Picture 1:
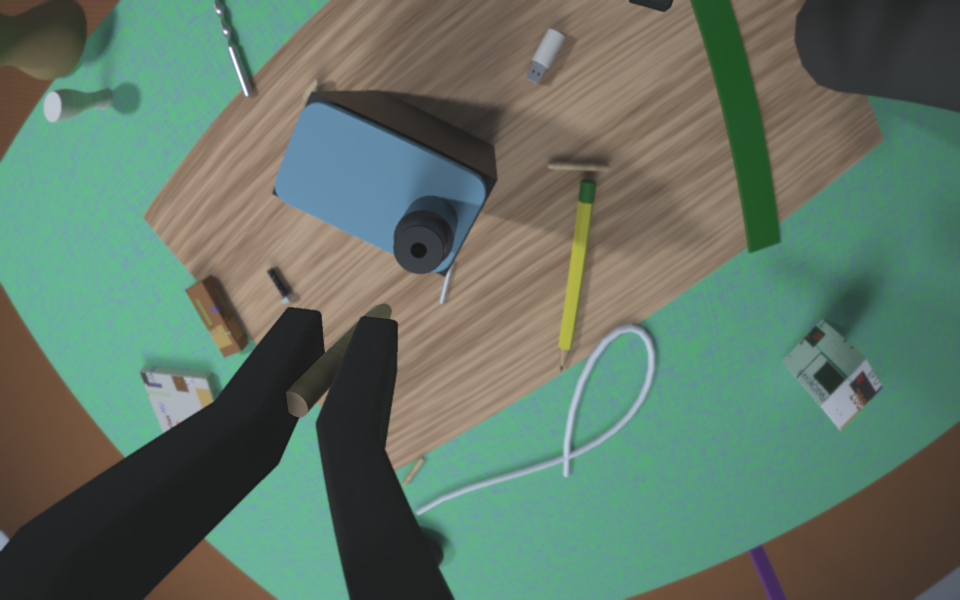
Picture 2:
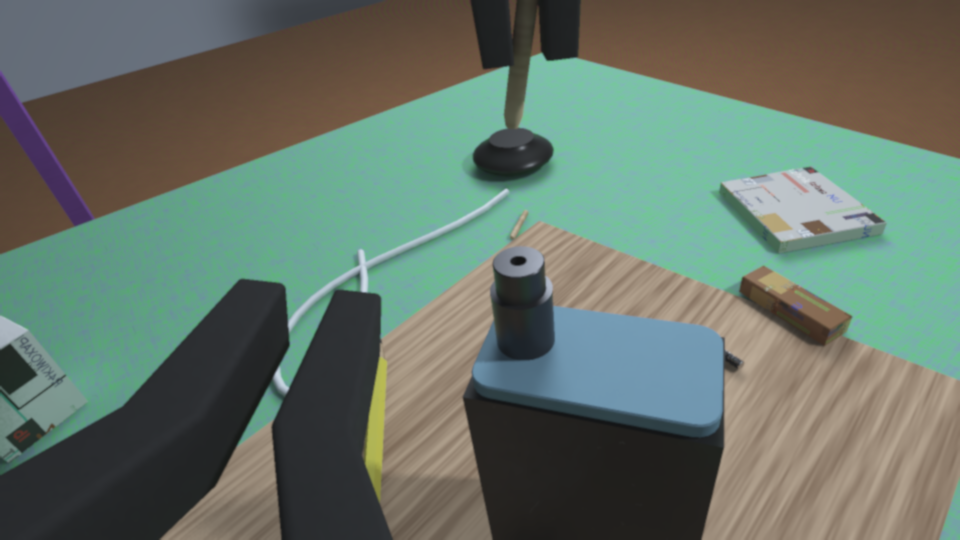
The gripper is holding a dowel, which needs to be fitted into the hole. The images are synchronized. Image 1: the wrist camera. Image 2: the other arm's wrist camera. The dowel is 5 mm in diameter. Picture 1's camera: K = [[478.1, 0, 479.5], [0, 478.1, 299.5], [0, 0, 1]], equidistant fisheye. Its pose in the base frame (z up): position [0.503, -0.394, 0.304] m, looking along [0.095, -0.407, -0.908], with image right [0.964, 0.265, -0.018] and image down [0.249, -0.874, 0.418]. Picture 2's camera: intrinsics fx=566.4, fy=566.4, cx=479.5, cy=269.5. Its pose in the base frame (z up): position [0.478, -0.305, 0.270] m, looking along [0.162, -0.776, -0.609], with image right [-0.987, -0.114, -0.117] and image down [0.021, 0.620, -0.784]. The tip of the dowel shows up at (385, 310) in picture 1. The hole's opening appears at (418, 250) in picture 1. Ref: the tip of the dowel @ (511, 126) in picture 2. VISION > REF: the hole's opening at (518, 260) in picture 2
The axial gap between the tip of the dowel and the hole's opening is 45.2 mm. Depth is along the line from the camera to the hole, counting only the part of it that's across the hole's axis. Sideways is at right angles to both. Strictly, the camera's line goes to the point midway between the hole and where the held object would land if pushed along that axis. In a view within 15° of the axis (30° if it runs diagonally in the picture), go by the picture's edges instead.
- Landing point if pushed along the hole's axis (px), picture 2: (523, 261)

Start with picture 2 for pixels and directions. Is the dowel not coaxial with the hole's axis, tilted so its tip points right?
No

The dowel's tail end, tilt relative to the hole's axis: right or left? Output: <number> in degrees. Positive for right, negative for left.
11

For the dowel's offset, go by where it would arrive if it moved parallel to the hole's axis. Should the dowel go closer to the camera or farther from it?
Farther

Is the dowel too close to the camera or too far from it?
Too close
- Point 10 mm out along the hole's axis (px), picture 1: (413, 261)
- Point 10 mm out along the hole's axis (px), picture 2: (515, 234)
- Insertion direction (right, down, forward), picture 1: [0.02, -0.42, 0.91]
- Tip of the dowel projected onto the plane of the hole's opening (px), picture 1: (413, 247)
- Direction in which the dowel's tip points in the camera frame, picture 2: [-0.08, 0.78, 0.62]

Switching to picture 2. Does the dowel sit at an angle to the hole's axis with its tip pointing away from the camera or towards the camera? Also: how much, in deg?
0°
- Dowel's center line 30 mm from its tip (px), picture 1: (321, 376)

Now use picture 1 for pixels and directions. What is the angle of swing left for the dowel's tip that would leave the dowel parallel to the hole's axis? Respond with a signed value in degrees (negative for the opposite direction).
11
